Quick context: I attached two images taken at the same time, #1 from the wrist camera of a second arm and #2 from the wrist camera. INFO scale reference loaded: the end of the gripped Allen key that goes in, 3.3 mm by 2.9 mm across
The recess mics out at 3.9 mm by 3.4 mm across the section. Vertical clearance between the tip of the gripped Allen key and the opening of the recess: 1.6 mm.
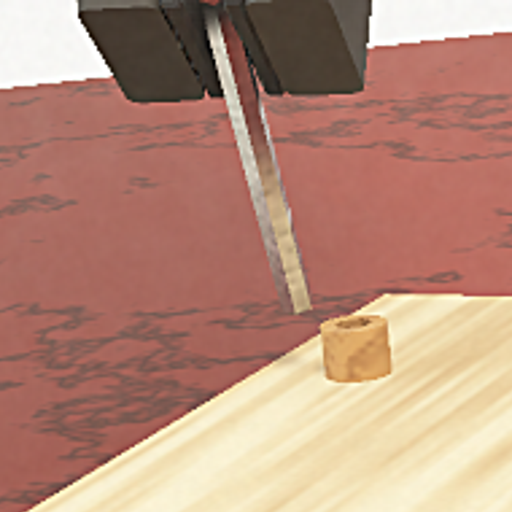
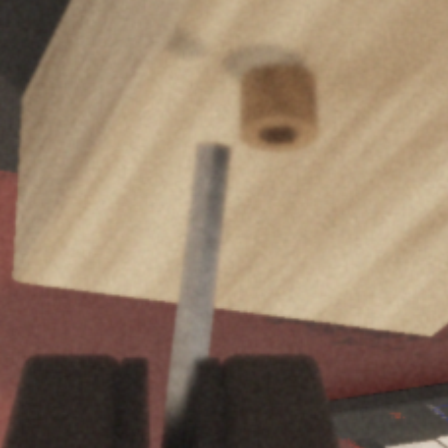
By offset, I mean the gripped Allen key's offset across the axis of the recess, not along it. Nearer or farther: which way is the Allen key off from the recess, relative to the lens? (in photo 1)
Farther
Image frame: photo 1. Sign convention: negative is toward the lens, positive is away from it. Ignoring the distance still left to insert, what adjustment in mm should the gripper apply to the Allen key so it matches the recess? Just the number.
-1.8
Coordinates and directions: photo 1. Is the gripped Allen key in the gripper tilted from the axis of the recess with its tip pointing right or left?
right
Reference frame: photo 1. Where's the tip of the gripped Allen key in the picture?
(298, 307)
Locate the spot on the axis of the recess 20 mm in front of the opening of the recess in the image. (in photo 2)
(279, 359)
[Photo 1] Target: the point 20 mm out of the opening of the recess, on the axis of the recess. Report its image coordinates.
(330, 116)
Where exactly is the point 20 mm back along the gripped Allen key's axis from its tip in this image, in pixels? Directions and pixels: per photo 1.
(247, 114)
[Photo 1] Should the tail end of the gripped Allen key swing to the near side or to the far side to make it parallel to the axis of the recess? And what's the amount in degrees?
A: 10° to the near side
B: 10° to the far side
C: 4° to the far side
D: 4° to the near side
B
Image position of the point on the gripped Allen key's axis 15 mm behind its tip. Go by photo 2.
(193, 323)
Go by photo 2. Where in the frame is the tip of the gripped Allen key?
(214, 146)
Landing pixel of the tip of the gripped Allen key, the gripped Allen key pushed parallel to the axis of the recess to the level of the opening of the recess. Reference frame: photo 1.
(300, 324)
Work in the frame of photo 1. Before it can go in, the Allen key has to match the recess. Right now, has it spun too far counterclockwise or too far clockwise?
counterclockwise
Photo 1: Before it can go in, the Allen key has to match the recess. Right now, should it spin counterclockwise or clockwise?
clockwise
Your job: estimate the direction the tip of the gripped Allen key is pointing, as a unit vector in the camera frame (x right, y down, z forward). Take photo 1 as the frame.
[0.18, 0.82, 0.54]
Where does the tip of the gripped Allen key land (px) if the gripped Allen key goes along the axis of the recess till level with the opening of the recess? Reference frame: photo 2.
(214, 128)
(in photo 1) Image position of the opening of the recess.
(353, 323)
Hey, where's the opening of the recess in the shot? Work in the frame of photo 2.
(278, 135)
